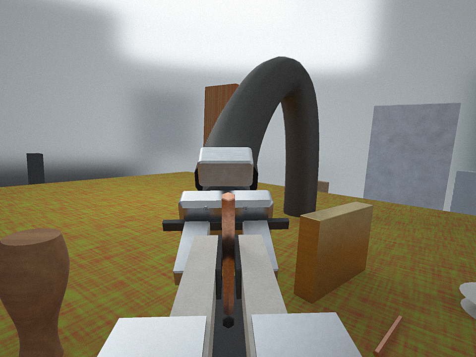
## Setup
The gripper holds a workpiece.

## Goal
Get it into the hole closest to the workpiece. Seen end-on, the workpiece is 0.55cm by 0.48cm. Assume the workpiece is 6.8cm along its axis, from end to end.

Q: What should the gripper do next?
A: It's lined up and straight, so push it straight in.
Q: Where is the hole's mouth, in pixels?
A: (228, 322)
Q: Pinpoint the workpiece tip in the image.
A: (228, 311)
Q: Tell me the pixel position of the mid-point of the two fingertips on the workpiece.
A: (228, 245)
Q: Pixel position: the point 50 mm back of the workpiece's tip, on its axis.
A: (228, 234)
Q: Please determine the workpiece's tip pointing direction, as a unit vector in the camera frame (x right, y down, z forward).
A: [-0.02, 0.85, 0.52]
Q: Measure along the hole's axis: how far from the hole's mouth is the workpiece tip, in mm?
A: 10 mm
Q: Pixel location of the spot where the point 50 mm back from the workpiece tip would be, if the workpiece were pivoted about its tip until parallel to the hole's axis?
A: (227, 234)
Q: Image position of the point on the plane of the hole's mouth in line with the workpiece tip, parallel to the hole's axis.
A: (228, 322)
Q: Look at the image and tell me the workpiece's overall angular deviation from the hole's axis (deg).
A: 0°
